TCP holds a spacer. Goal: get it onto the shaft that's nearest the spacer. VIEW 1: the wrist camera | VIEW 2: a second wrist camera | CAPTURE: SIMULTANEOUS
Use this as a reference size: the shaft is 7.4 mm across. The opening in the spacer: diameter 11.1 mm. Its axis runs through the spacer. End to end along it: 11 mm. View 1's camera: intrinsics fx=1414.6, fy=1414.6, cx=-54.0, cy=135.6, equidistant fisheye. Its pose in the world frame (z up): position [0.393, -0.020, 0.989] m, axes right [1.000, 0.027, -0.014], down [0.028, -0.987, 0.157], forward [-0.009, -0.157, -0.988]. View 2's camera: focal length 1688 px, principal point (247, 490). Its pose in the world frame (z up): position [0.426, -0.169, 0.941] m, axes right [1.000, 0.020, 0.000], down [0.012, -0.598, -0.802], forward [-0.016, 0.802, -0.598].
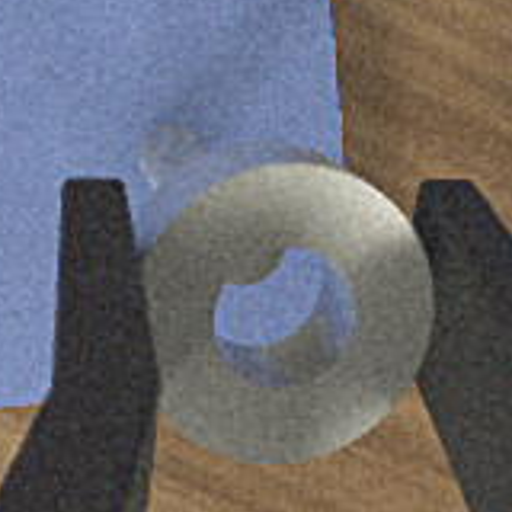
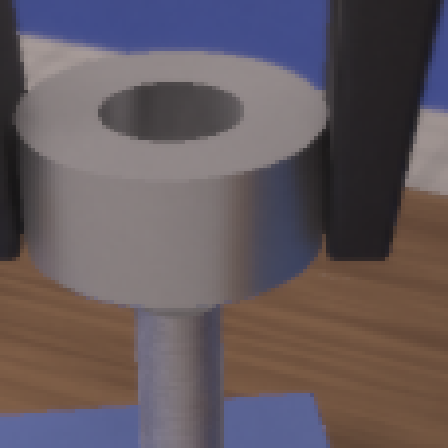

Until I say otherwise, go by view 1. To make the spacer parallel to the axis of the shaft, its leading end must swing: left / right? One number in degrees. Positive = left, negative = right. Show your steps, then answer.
Leading end at (257, 282)
10 mm back along its center line: (283, 316)
If it were straight, that would be at (283, 315)
The difference has a component of 0.1 px left
At about 12.72 px/mm, that's 0.1 / 12.72 = 0.0 mm
Its back end leans asin(0.0 / 10) = 0° that way
Answer: 0
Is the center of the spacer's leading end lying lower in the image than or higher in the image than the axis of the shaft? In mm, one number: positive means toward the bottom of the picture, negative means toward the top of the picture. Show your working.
Leading end at (257, 282), shaft at (244, 244)
Gap along the axis ≈ 6.4 mm
Pushed straight on, it lands at (242, 263)
Its miss has a component of 18.4 px toward the bottom of the picture
Scale that way ≈ 11.17 px/mm
Offset = 18.4 / 11.17 = 1.6 mm
Answer: 1.6
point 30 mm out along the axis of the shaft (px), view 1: (328, 348)
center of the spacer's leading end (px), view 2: (175, 235)
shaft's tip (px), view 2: (178, 294)
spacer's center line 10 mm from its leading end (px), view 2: (171, 119)
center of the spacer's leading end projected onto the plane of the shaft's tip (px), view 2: (177, 304)
